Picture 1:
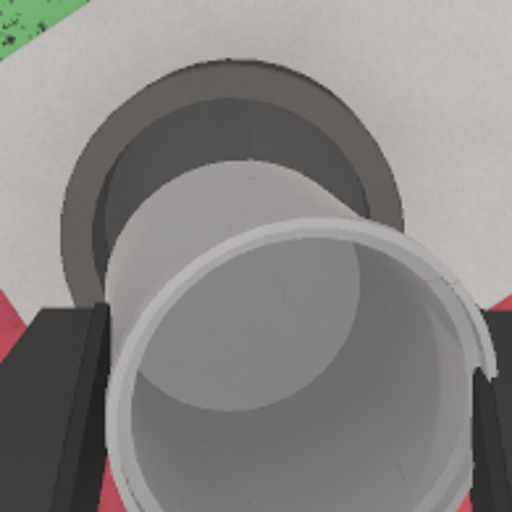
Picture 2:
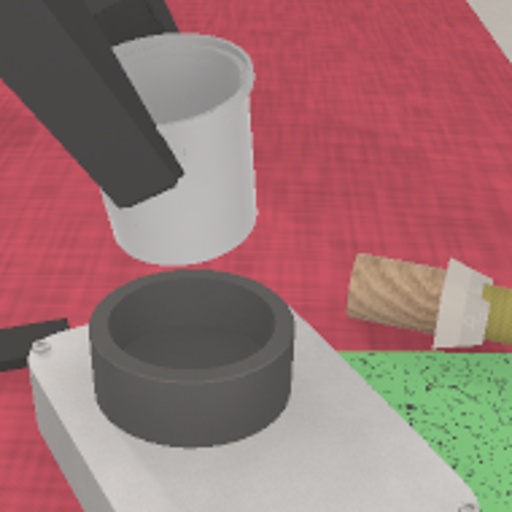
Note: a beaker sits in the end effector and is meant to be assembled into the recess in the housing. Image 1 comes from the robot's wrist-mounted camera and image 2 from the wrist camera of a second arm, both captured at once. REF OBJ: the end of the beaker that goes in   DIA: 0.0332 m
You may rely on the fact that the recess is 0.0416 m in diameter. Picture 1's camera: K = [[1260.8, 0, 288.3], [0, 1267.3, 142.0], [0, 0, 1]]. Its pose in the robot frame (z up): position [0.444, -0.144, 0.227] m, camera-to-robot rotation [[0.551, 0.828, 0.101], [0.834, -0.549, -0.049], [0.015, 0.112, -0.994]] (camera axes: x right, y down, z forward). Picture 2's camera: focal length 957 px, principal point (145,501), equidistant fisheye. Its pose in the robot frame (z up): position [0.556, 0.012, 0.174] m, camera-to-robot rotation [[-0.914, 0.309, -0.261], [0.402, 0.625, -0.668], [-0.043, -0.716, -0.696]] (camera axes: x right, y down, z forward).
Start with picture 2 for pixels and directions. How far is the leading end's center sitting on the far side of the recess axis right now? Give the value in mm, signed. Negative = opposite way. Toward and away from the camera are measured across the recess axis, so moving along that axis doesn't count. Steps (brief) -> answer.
Leading end at (184,218), recess at (191,320)
Gap along the axis ≈ 29.2 mm
Pushed straight in, it lands at (187,323)
Its miss has a component of 3.0 px towards the camera
Scale that way ≈ 2.22 px/mm
Offset = 3.0 / 2.22 = 1.4 mm
=> -1.4

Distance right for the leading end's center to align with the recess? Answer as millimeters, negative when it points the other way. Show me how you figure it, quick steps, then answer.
Leading end at (184,218), recess at (191,320)
Gap along the axis ≈ 29.2 mm
Pushed straight in, it lands at (187,323)
Its miss has a component of 4.7 px left
Scale that way ≈ 4.05 px/mm
Offset = 4.7 / 4.05 = 1.2 mm
=> 1.2

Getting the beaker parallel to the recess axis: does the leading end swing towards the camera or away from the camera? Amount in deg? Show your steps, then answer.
If it were straight, the beaker would be seen about 63° from end-on
It's seen about 52° from end-on
Its rear end leans 63 - 52 = 11° towards the camera, so its leading end points away from the camera
=> 11° towards

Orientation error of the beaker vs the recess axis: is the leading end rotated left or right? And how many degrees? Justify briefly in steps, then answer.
Leading end at (184,218)
30 mm back along its center line: (164,109)
If it were straight, that would be at (181,96)
The difference has a component of 17.1 px left
At about 4.74 px/mm, that's 17.1 / 4.74 = 3.6 mm
Its rear end leans asin(3.6 / 30) = 7° that way, so its leading end points right
=> 7° right

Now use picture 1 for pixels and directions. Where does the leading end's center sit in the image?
(237,290)

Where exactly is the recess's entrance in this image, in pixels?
(232,238)

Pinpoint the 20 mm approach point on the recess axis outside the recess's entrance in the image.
(228,267)

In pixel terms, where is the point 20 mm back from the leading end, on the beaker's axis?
(270,347)

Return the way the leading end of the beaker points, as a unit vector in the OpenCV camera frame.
[-0.22, -0.20, 0.96]

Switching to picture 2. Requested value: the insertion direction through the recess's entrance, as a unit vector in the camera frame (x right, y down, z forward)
[0.04, 0.72, 0.70]

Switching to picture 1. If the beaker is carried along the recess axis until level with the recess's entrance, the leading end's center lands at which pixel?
(242,245)
